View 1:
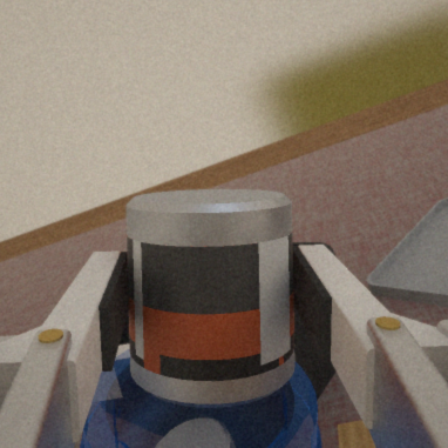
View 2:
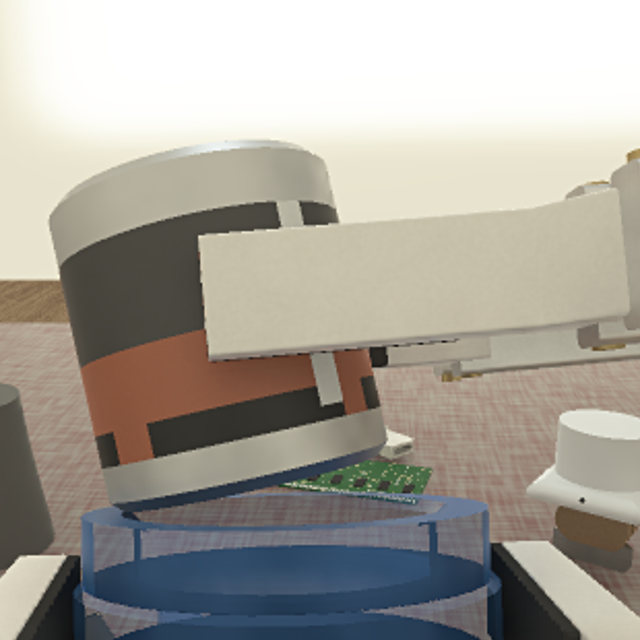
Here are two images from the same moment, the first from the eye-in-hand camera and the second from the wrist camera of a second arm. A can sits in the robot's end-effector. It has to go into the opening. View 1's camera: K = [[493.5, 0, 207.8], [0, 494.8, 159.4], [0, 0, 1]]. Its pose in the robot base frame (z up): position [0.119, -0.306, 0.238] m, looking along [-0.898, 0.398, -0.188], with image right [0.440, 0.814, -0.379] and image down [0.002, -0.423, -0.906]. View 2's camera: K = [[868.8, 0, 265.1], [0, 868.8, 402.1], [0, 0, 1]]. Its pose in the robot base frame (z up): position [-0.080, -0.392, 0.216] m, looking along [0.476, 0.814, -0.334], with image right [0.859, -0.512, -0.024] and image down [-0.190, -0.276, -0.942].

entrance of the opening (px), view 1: [200, 393]
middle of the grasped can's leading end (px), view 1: [212, 368]
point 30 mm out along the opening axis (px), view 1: [197, 298]
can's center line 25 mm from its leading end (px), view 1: [210, 285]
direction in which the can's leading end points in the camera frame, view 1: [0.02, 1.00, 0.02]
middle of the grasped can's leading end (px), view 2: [251, 481]
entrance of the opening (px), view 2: [284, 507]
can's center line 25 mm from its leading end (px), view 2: [220, 340]
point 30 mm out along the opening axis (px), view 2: [279, 330]
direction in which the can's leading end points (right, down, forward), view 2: [0.22, 0.98, -0.02]
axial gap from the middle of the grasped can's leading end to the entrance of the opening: 4.4 mm
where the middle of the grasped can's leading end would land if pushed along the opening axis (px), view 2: [252, 506]
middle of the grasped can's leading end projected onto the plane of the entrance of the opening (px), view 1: [212, 381]
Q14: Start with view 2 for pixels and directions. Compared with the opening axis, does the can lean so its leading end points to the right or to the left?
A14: right
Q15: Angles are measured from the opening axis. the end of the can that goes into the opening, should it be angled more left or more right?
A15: left
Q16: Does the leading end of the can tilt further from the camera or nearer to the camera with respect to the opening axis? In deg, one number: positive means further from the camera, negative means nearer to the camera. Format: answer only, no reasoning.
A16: 1
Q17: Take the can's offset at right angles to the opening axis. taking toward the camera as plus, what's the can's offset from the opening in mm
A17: -3.5 mm
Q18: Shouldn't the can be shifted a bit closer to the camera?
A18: Yes
